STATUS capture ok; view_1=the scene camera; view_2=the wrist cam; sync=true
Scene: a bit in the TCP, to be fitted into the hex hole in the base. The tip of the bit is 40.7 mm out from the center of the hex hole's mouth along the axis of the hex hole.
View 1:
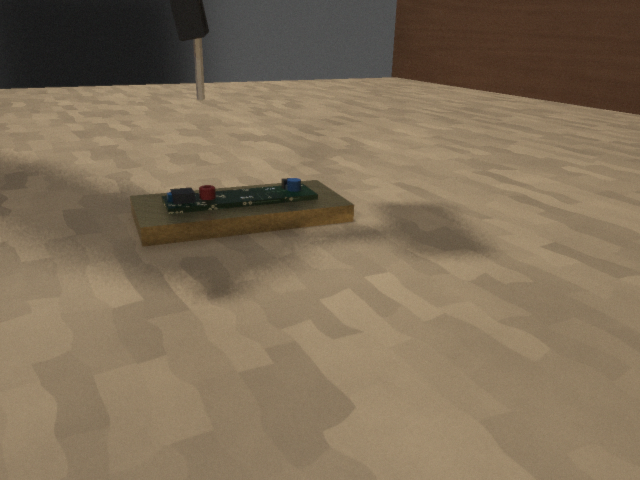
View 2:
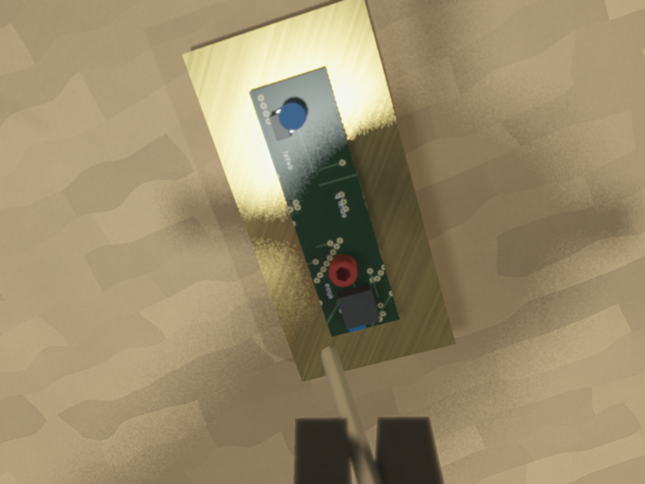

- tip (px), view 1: (200, 99)
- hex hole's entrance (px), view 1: (207, 187)
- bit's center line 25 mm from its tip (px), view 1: (197, 43)
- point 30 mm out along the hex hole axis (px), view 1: (203, 124)
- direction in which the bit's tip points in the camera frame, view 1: [-0.06, 0.85, 0.53]
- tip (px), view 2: (328, 353)
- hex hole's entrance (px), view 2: (342, 274)
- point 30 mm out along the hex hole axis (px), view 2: (341, 325)
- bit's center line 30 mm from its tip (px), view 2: (356, 442)
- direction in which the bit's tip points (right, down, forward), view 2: [-0.15, -0.32, 0.94]
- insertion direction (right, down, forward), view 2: [0.04, -0.34, 0.94]
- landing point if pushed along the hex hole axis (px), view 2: (333, 277)
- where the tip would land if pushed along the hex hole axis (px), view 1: (205, 185)

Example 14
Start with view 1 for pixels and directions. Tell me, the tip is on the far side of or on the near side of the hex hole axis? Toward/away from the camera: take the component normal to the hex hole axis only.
far side

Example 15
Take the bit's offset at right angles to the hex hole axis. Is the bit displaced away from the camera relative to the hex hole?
Yes

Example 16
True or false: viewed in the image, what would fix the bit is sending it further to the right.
True

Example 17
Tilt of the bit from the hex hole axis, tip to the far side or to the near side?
far side

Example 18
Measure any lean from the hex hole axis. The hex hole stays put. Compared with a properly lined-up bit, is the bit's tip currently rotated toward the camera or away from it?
The tip is rotated 11° away from the camera.

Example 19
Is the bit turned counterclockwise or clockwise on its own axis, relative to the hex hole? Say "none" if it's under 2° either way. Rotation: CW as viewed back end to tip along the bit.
clockwise
